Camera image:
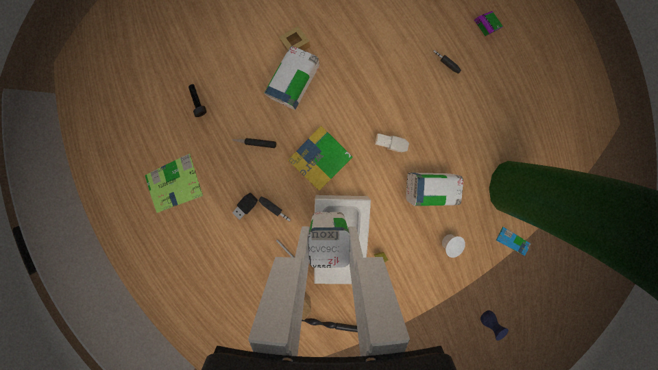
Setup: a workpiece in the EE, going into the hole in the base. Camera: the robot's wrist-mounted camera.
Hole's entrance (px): (341, 224)
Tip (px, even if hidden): (328, 227)
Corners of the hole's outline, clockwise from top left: (324, 207), (359, 208), (357, 240), (323, 240)
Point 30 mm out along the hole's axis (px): (342, 234)
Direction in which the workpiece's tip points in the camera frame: [-0.02, -0.15, 0.99]
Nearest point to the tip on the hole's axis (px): (341, 227)
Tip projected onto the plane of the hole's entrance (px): (328, 224)
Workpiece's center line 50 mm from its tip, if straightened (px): (328, 247)
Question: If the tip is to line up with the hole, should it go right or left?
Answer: Right
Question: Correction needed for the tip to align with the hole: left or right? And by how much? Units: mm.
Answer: Right, 13 mm
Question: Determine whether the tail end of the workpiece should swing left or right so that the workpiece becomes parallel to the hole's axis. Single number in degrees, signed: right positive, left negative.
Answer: -1
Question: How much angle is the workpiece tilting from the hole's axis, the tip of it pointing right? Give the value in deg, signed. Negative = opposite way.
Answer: -1
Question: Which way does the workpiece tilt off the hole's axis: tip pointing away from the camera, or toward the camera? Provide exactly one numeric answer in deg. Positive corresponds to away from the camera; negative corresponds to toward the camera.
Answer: 0
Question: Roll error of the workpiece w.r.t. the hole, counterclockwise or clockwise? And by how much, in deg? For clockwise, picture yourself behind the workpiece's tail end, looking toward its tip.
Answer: Counterclockwise, 1°
